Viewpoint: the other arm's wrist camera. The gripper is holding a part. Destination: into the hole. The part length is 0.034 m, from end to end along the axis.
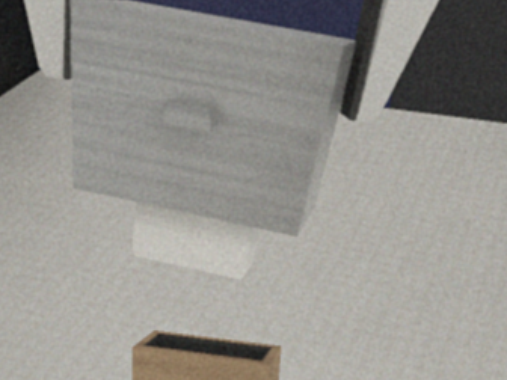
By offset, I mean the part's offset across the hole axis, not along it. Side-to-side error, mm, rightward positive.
-3.0 mm
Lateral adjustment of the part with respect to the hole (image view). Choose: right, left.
Right
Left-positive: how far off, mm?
3.0 mm
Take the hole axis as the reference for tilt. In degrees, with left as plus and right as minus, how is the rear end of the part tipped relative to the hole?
-5°
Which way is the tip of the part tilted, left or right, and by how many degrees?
Left, 5 degrees
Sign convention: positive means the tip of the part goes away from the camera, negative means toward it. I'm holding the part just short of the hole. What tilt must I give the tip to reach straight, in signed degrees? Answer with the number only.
-9
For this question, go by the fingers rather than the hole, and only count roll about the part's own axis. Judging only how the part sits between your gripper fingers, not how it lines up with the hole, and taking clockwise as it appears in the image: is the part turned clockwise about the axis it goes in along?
Yes
